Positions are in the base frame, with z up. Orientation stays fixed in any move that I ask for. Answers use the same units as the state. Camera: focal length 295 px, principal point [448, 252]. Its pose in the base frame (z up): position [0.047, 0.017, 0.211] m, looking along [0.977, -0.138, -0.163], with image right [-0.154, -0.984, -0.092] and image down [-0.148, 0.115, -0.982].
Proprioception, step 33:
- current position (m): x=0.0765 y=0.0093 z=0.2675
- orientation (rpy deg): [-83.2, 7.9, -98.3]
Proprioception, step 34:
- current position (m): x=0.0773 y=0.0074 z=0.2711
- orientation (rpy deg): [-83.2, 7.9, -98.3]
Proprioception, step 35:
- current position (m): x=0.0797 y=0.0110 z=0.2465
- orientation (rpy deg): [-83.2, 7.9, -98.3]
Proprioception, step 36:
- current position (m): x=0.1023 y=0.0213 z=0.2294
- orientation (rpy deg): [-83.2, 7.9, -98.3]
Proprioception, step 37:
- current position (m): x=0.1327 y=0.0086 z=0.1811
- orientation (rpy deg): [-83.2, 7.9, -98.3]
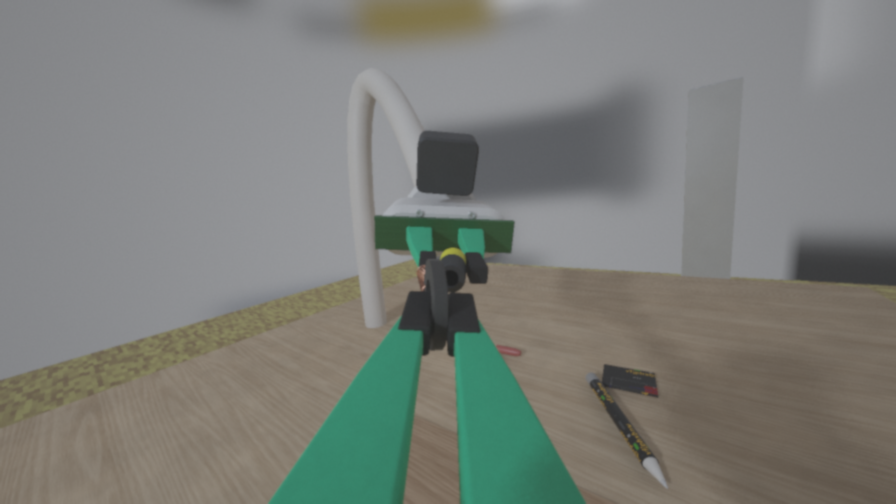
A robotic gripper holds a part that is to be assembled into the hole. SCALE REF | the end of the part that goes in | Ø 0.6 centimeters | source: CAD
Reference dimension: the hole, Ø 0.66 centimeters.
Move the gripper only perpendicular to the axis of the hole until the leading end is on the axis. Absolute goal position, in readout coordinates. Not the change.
x=0.1310 y=-0.0008 z=0.1765

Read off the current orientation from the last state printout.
[-83.2, 7.9, -98.3]
